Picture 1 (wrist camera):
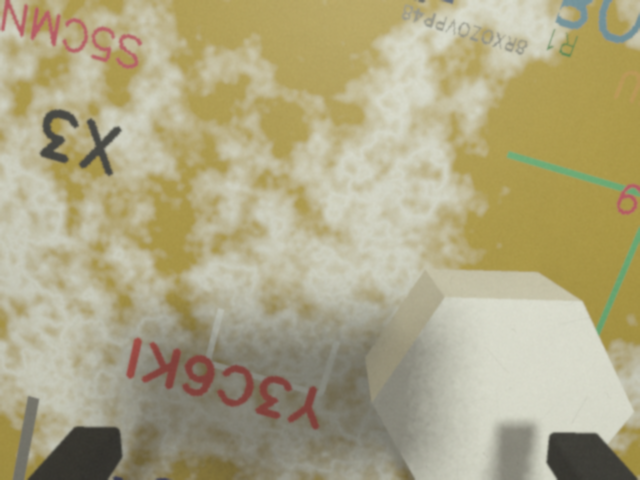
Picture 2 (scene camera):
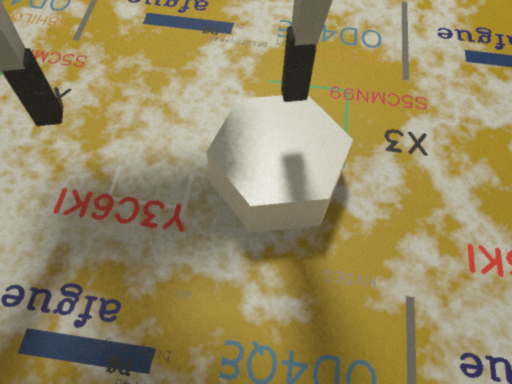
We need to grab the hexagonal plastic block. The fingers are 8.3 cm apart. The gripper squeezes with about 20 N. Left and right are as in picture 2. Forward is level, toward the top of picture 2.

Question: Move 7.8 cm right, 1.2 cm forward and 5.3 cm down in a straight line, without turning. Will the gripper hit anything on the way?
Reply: Yes
